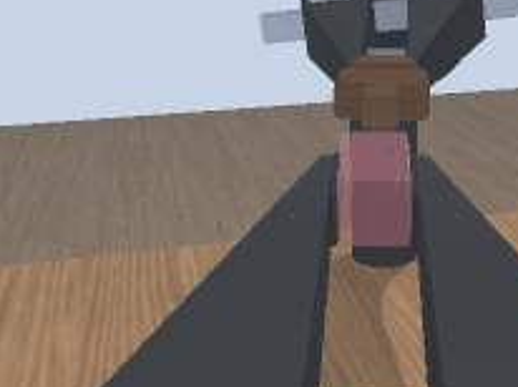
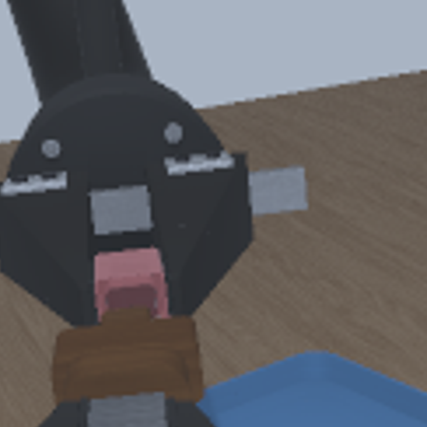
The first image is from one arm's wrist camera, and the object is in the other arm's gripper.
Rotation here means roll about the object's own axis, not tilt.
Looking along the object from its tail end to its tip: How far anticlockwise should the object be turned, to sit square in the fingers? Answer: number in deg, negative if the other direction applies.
-7.2
